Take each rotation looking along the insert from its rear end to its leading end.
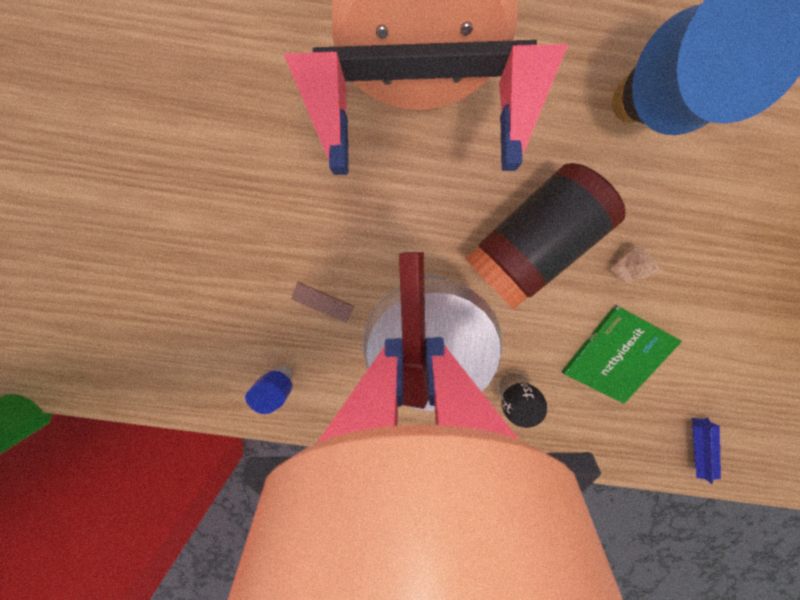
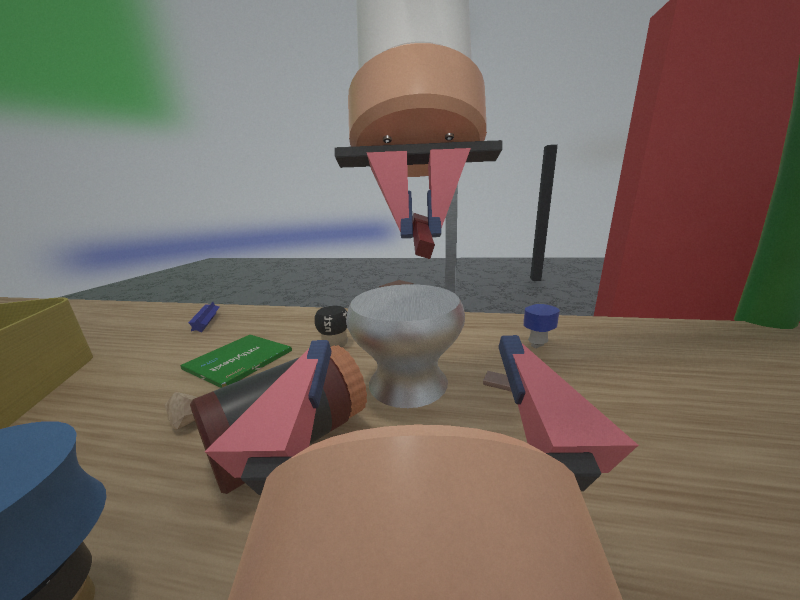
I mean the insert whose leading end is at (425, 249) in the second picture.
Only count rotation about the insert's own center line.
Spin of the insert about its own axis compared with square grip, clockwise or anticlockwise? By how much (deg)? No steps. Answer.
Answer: 19 degrees anticlockwise
